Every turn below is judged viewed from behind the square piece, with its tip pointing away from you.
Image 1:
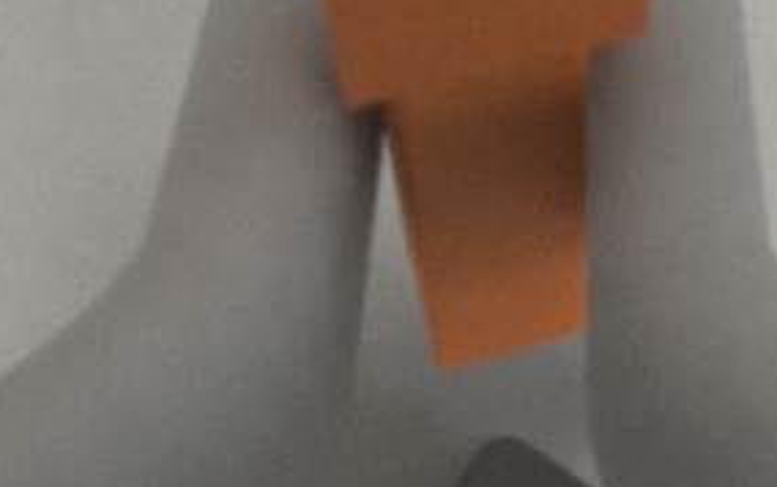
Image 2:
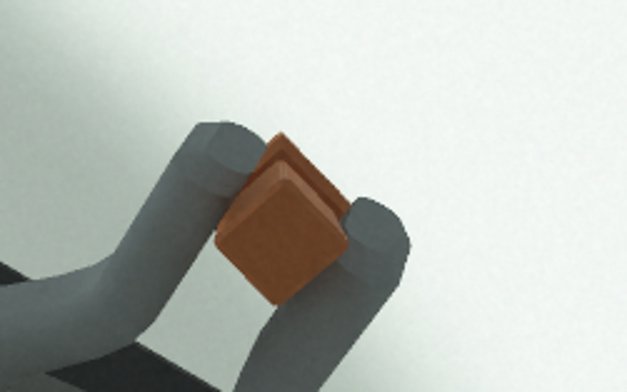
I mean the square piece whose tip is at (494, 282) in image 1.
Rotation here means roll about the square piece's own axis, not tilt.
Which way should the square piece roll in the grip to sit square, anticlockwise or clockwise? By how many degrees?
16° clockwise
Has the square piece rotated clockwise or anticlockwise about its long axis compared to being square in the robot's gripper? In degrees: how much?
16° anticlockwise
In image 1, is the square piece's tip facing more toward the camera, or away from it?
away
